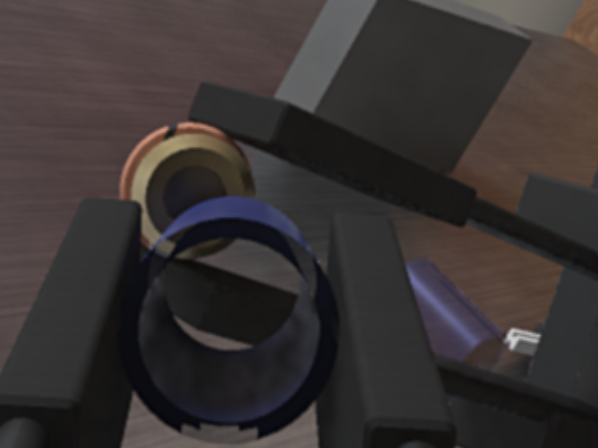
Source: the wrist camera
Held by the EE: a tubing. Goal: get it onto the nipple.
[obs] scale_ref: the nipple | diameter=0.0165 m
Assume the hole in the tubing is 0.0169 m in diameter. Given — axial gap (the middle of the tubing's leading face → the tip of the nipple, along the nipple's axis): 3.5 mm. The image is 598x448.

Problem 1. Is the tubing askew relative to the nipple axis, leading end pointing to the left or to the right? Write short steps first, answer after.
Leading end at [232, 280]
30 mm back along its center line: [229, 322]
If it were straight, that would be at [256, 317]
The difference has a component of 27.2 px to the left
At about 10.19 px/mm, that's 27.2 / 10.19 = 2.7 mm
Its rear end leans asin(2.7 / 30) = 5° that way, so its leading end points to the right
Answer: right
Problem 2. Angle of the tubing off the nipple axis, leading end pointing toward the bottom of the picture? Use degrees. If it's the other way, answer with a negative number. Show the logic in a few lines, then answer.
Leading end at [232, 280]
30 mm back along its center line: [229, 322]
If it were straight, that would be at [256, 317]
The difference has a component of 4.5 px toward the bottom of the picture
At about 10.46 px/mm, that's 4.5 / 10.46 = 0.4 mm
Its rear end leans asin(0.4 / 30) = 1° that way, so its leading end points toward the top of the picture
Answer: -1
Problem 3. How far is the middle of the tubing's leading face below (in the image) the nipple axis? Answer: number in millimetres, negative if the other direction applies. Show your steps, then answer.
Leading end at [232, 280], nipple at [195, 197]
Gap along the axis ≈ 3.5 mm
Pushed straight on, it lands at [230, 277]
Its miss has a component of 80.4 px toward the bottom of the picture
Scale that way ≈ 7.9 px/mm
Offset = 80.4 / 7.9 = 10.2 mm
Answer: 10.2
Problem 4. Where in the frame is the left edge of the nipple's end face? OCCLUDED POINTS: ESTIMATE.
[144, 197]
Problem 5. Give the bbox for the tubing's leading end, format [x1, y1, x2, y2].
[148, 196, 315, 366]
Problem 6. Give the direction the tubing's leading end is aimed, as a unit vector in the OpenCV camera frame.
[-0.03, 0.10, 0.99]
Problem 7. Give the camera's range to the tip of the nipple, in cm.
14.3 cm
